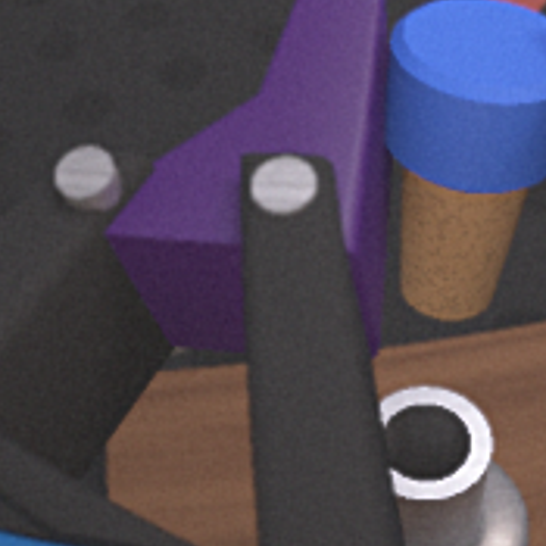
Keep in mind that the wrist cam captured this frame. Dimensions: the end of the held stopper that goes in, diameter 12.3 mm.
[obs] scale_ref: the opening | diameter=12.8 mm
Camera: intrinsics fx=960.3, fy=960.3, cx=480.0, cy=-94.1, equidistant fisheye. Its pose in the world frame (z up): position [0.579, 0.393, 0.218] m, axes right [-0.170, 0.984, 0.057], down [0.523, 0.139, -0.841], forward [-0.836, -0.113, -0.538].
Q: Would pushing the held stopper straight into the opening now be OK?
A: No. Tilt the held stopper's top 4.7° left and 10.4° closer to the camera, pivoting on its lower end. Move the held stopper 1.7 mm left and 1.3 mm farther from the camera. Then slide it straight in.

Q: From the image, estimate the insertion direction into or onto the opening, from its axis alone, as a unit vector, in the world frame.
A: [0.00, 0.00, -1.00]

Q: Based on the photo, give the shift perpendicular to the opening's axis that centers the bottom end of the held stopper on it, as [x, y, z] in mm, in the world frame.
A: [-1.0, -1.9, 0.0]

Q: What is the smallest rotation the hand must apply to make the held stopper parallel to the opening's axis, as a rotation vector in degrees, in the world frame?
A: [3, 11, 0]
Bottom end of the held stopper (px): (447, 286)
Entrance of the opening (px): (425, 442)
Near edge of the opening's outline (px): (424, 482)
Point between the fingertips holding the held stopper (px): (480, 56)
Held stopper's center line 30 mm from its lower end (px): (487, 46)
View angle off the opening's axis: 25.4°
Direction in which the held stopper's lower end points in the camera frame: [-0.14, 0.92, 0.37]
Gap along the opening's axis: 41.8 mm
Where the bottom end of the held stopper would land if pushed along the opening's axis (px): (437, 450)
